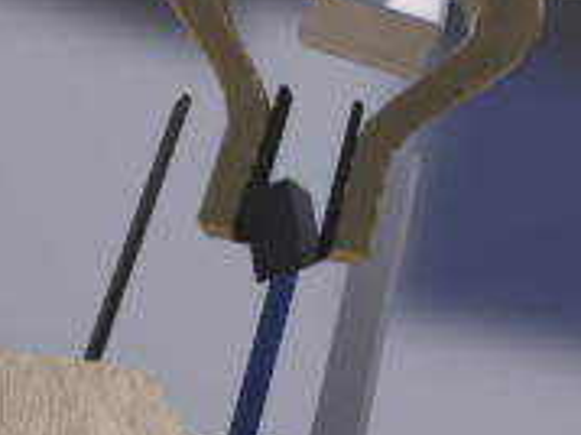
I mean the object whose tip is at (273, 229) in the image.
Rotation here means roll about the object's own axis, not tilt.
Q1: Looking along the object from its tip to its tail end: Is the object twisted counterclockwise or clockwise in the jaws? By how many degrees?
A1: counterclockwise, 26.9°

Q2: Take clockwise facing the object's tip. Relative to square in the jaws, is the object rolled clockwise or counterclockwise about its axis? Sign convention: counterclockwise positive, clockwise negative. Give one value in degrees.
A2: 26.9

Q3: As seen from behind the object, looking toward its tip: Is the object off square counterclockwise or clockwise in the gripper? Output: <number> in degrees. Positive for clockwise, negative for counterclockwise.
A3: 26.9
